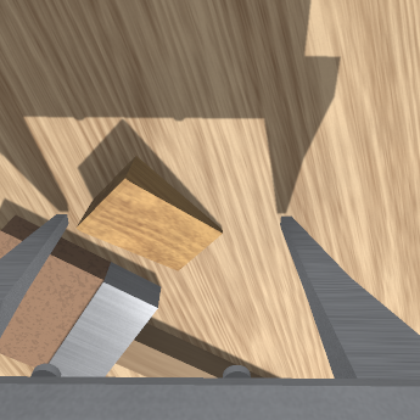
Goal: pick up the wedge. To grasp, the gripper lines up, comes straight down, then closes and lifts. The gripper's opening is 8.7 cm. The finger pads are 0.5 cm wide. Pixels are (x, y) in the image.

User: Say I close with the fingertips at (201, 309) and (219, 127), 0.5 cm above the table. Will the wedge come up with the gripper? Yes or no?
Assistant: No
